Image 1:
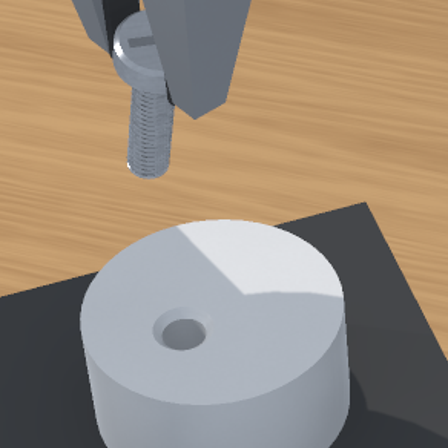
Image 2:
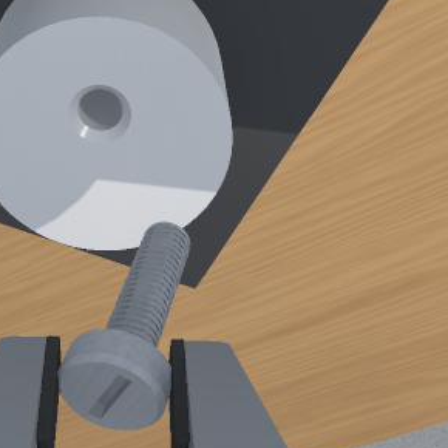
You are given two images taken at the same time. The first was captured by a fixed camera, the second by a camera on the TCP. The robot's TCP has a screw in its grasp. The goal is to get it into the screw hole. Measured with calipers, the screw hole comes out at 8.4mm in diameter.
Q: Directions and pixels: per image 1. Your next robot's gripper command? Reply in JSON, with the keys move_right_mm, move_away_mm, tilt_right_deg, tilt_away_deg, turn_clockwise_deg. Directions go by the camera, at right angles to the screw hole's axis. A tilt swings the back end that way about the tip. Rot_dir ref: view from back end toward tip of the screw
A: {"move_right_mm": 2.3, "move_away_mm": -12.6, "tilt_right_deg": -8, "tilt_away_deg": 13, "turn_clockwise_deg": 0}

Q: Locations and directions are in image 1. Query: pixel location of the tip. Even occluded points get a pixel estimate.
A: (147, 163)

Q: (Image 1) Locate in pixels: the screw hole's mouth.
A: (183, 328)

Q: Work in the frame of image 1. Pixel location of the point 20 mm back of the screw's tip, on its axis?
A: (153, 93)

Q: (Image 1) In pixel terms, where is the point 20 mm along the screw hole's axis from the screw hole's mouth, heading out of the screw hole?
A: (172, 250)

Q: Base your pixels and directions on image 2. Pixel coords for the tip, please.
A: (167, 240)

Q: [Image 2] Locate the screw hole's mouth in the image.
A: (100, 114)

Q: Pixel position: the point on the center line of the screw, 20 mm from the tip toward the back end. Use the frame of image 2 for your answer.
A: (136, 323)

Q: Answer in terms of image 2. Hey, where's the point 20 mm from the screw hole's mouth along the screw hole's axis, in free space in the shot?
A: (96, 176)

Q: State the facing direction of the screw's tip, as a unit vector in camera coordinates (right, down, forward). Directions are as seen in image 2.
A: [0.25, -0.72, 0.65]

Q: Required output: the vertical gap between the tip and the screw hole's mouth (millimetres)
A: 30.6

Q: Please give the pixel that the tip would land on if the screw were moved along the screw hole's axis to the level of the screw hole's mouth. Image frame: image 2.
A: (162, 139)

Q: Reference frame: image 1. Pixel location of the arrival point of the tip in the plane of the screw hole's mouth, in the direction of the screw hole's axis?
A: (164, 284)

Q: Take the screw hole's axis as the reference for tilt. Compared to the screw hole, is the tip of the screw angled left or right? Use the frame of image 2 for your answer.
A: Right.

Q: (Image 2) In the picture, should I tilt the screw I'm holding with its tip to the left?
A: Yes

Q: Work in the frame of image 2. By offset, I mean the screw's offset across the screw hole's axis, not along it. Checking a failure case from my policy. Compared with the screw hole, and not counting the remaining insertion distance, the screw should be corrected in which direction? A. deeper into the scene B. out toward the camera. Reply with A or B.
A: B

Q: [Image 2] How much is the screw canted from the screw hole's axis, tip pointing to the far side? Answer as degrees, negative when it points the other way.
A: 0
